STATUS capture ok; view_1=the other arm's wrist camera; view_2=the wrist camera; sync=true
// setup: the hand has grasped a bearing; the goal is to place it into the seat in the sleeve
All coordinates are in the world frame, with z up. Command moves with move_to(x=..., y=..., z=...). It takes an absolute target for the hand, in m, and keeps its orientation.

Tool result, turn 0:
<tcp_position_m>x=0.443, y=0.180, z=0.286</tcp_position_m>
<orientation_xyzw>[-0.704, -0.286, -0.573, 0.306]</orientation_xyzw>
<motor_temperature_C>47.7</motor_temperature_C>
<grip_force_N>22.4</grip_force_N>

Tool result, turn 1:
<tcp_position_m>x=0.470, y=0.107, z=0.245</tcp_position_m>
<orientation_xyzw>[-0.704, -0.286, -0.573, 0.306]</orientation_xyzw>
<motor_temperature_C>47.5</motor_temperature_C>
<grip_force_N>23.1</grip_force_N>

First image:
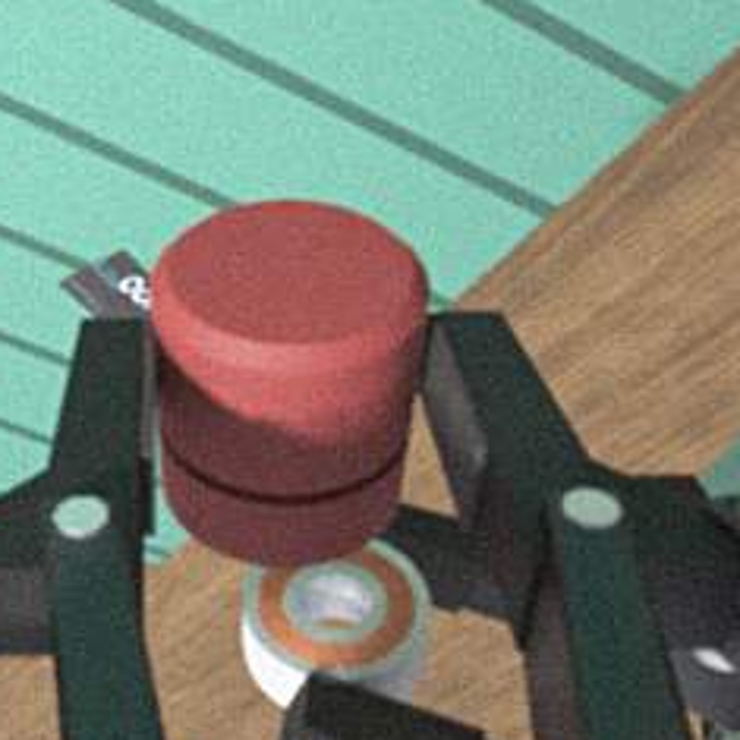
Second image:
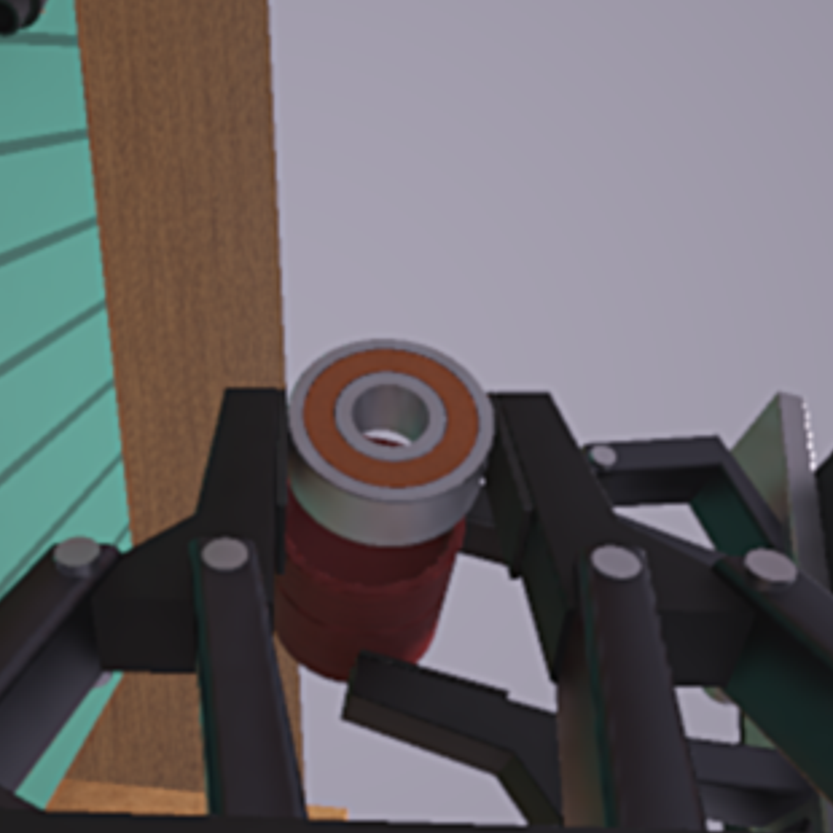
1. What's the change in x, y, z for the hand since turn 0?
x=0.027, y=-0.073, z=-0.041
